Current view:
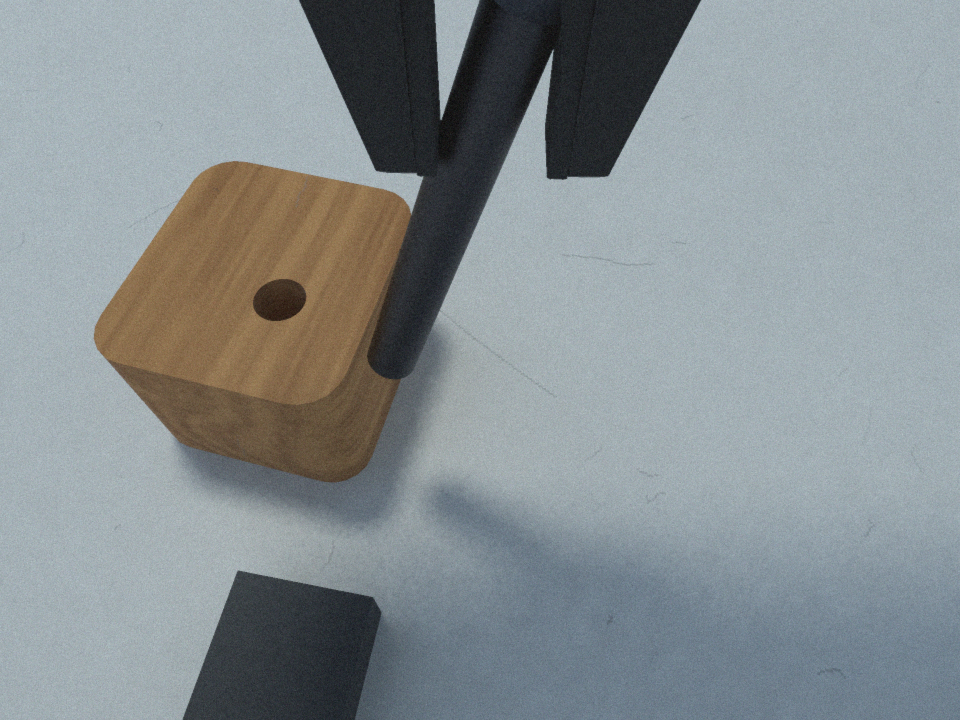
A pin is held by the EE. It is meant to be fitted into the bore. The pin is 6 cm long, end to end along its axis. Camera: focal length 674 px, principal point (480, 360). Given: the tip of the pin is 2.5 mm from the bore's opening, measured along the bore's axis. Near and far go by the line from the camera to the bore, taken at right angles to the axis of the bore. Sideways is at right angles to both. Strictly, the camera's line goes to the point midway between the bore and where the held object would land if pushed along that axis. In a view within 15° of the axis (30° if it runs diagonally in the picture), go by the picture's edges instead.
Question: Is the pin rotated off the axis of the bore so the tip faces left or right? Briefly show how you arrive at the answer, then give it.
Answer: Tip at (391, 358)
50 mm back along its center line: (492, 90)
If it were straight, that would be at (337, 81)
The difference has a component of 145.8 px right
At about 10.01 px/mm, that's 145.8 / 10.01 = 14.6 mm
Its top leans asin(14.6 / 50) = 17° that way, so its tip points left
Final answer: left
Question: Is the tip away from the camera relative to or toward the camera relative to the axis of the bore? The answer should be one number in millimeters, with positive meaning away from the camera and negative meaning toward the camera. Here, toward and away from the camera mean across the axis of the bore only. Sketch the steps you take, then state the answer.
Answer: Tip at (391, 358), bore at (279, 299)
Gap along the axis ≈ 2.5 mm
Pushed straight in, it lands at (393, 366)
Its miss has a component of 95.8 px toward the camera
Scale that way ≈ 4.89 px/mm
Offset = 95.8 / 4.89 = 19.6 mm
Final answer: -19.6
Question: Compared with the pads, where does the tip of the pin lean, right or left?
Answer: left
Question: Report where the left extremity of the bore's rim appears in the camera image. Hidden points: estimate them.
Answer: (253, 306)
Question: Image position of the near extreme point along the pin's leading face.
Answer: (398, 379)
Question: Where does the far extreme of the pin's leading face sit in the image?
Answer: (385, 337)
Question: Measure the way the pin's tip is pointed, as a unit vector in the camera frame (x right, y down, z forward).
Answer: [-0.30, 0.53, 0.79]
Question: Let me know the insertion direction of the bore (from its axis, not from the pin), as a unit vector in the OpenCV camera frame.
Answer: [-0.01, 0.53, 0.85]
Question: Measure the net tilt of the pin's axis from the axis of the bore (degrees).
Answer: 17
